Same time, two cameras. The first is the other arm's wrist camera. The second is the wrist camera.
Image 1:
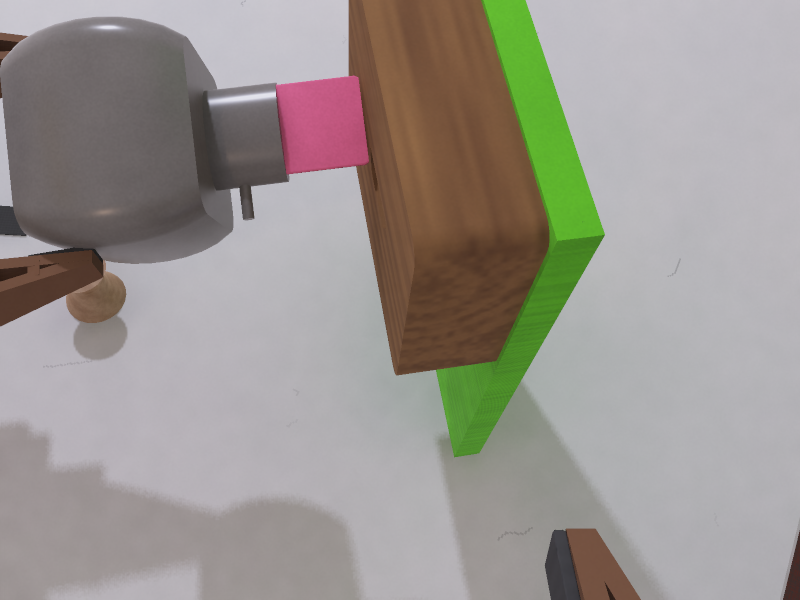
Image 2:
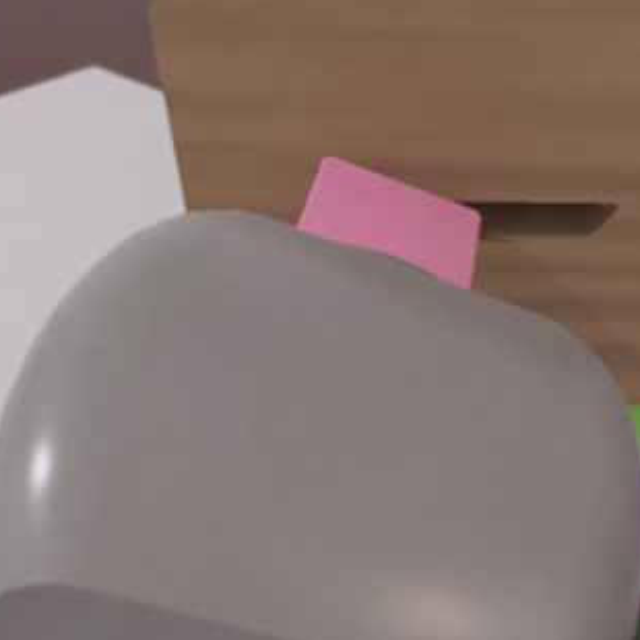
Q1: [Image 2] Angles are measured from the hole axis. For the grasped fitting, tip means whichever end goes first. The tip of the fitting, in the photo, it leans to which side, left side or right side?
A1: right
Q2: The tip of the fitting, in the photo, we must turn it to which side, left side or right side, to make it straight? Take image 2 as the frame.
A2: left
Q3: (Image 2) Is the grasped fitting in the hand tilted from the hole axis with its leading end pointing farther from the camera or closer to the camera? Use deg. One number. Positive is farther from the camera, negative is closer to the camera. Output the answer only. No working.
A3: -6
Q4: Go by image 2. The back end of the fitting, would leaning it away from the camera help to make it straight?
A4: No
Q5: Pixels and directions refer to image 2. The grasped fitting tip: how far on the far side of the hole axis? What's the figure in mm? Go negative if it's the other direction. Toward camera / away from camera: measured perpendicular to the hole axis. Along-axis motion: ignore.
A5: -2
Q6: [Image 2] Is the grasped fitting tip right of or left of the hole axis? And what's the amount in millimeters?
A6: left, 21 mm
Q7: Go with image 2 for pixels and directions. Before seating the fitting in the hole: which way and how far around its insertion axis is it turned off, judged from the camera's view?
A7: clockwise 22°
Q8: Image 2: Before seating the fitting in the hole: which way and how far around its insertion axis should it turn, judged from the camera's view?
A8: counterclockwise 22°
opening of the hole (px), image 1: (377, 192)
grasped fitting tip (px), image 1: (364, 122)
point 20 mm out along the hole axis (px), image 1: (302, 201)
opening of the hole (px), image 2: (534, 222)
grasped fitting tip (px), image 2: (399, 198)
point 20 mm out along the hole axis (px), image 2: (536, 293)
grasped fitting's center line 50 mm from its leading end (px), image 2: (334, 444)
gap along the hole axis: 1 mm
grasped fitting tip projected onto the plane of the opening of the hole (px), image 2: (399, 197)
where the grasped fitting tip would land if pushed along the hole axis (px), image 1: (366, 122)
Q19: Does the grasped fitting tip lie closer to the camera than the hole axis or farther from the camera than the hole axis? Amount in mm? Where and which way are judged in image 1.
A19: farther, 9 mm
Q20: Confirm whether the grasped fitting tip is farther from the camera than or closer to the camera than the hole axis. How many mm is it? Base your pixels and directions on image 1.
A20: farther, 9 mm
